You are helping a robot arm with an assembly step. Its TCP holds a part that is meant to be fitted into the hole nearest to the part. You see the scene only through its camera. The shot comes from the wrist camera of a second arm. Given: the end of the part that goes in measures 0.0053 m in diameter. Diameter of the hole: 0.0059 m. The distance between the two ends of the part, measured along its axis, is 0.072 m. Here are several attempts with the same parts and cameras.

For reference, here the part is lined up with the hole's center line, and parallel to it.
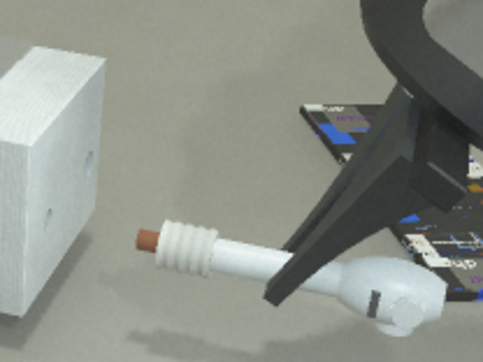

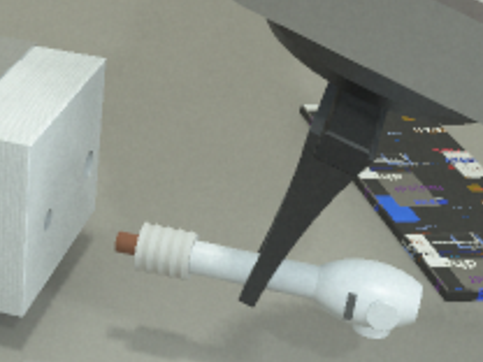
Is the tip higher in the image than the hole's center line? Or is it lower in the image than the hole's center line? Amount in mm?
Lower, 2 mm
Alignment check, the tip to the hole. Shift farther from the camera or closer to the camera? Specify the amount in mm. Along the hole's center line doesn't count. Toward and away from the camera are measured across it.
Closer, 1 mm

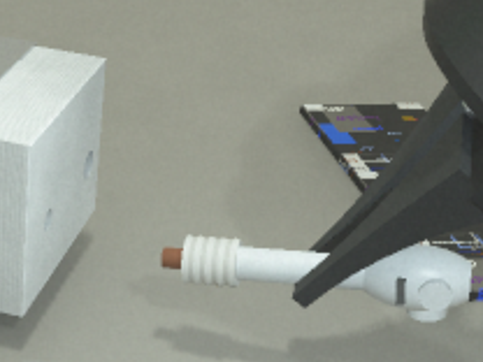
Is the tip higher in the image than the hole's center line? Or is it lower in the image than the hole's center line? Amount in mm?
Lower, 3 mm
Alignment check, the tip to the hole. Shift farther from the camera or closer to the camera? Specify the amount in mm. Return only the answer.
Closer, 7 mm

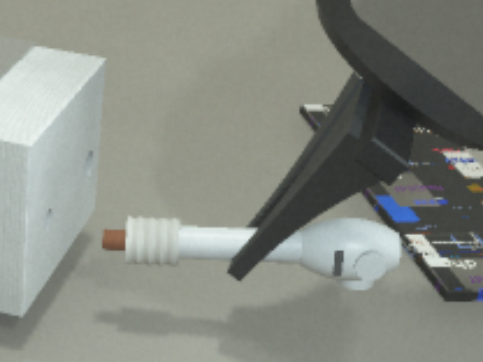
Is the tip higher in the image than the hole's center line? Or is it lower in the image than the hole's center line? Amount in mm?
Lower, 2 mm
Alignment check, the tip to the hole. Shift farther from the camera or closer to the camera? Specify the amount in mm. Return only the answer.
Closer, 7 mm

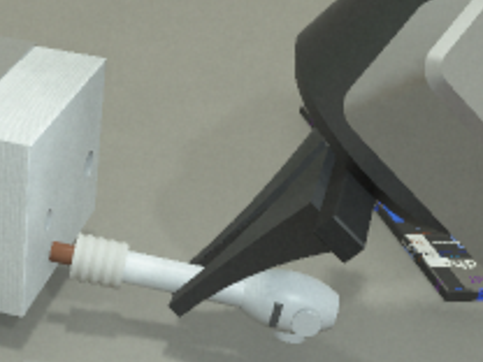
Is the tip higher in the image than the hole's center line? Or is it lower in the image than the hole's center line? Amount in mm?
Lower, 7 mm
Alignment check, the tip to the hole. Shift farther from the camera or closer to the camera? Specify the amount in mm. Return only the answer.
Closer, 5 mm

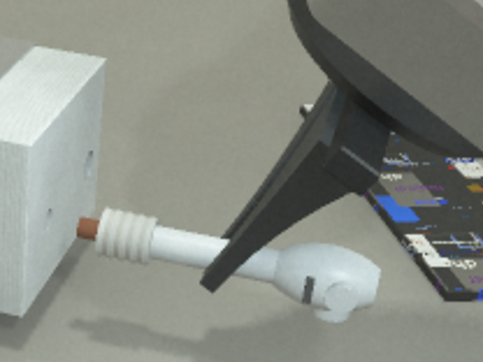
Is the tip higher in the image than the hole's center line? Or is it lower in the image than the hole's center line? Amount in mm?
0 mm
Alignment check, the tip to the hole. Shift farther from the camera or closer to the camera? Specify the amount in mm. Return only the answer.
0 mm

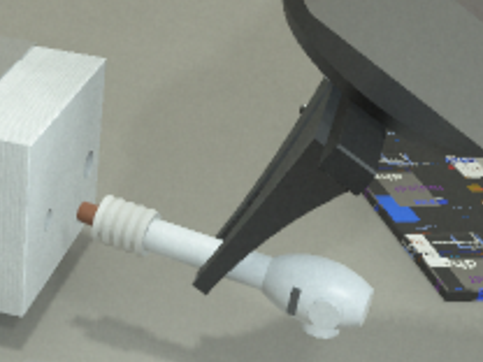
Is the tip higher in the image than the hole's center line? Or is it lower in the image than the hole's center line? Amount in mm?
Higher, 4 mm
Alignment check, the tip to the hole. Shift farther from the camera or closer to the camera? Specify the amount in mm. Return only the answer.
Farther, 1 mm

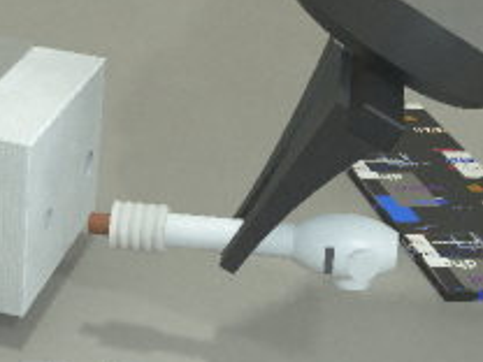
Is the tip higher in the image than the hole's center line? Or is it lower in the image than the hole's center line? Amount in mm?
Higher, 1 mm
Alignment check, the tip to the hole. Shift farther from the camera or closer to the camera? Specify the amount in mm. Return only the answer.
Farther, 3 mm
